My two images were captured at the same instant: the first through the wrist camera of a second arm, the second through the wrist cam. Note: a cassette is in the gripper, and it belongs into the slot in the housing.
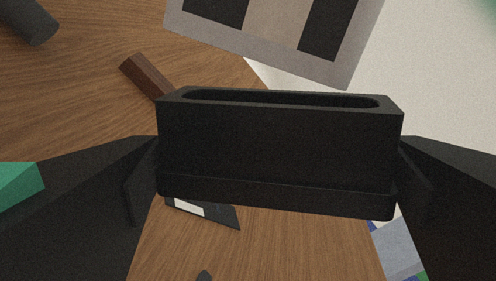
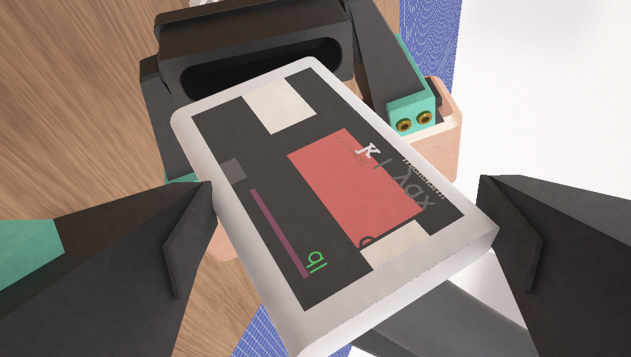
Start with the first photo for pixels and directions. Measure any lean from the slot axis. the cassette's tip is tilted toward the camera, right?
no
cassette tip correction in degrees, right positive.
17
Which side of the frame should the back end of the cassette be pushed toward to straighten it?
Left
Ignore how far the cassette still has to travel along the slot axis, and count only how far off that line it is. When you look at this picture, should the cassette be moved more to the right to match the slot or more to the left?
right
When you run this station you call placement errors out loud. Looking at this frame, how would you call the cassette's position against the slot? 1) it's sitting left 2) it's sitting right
1
